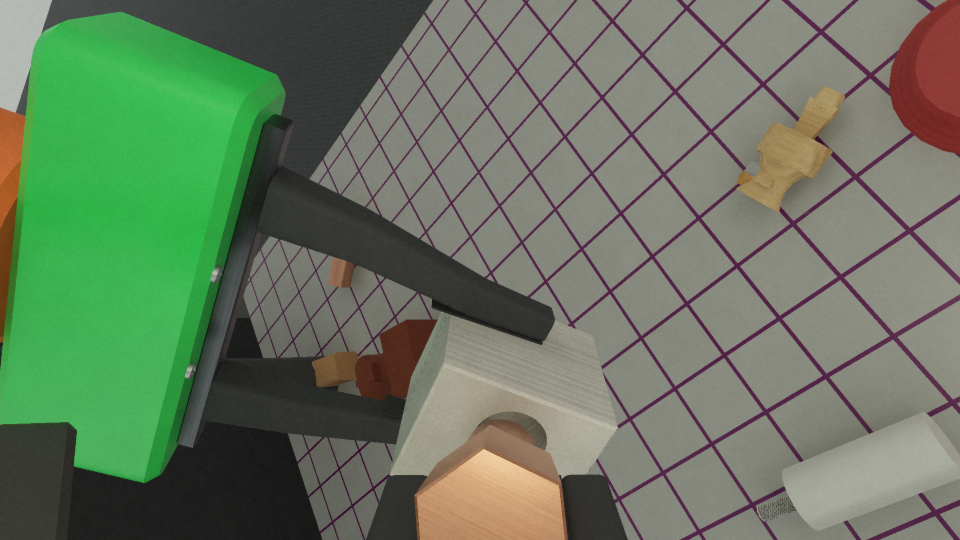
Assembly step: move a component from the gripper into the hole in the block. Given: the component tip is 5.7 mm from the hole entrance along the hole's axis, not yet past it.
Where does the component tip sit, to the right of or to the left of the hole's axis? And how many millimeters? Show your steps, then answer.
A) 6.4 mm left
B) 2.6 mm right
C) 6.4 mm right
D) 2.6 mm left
Leading end at (500, 457), hole at (509, 441)
Gap along the axis ≈ 5.7 mm
Pushed straight in, it lands at (500, 443)
Its miss has a component of 9.1 px to the left
Scale that way ≈ 3.53 px/mm
Offset = 9.1 / 3.53 = 2.6 mm
Final answer: D
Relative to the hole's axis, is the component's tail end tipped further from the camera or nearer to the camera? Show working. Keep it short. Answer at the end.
If it were straight, the component would be seen about 43° from end-on
It's seen about 9° from end-on
Its tail end leans 43 - 9 = 34° nearer to the camera, so its leading end points further from the camera
Final answer: nearer
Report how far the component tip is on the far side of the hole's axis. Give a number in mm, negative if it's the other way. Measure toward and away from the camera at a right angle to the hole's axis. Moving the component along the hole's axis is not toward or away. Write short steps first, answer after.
Leading end at (500, 457), hole at (509, 441)
Gap along the axis ≈ 5.7 mm
Pushed straight in, it lands at (500, 443)
Its miss has a component of 1.7 px further from the camera
Scale that way ≈ 2.76 px/mm
Offset = 1.7 / 2.76 = 0.6 mm
Final answer: +0.6
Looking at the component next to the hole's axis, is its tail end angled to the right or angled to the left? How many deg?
1° left
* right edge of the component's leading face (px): (538, 457)
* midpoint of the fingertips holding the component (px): (496, 493)
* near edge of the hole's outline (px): (509, 411)
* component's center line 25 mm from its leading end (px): (498, 475)
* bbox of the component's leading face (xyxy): [463, 419, 538, 496]
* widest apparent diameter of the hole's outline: 75 px
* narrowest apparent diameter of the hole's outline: 58 px
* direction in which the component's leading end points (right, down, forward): [0.05, 0.14, 0.99]
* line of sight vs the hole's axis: 41°
